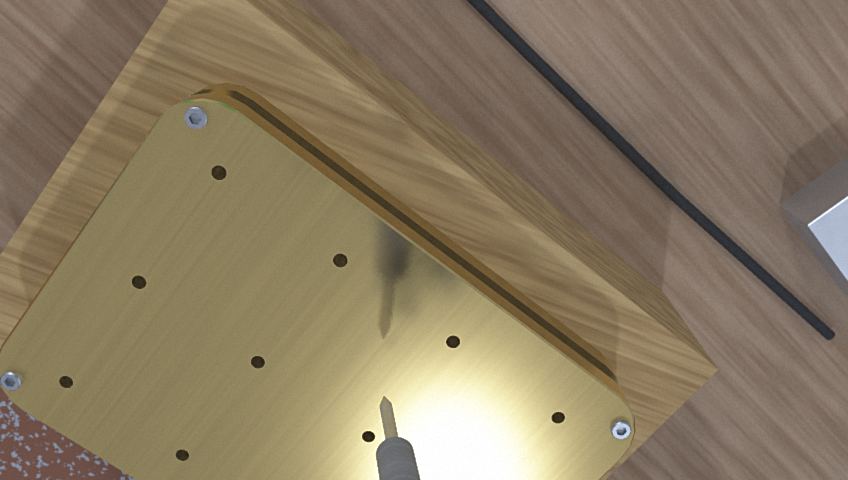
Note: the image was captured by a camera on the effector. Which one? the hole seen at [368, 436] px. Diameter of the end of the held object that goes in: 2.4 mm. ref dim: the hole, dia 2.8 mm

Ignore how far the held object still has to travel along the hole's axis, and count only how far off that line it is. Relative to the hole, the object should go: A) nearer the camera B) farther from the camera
B

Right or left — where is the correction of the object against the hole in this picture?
Left

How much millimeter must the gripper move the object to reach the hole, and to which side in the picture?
2 mm to the left

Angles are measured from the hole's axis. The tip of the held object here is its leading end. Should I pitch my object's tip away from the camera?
No.

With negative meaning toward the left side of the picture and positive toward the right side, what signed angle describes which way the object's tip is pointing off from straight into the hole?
-8°
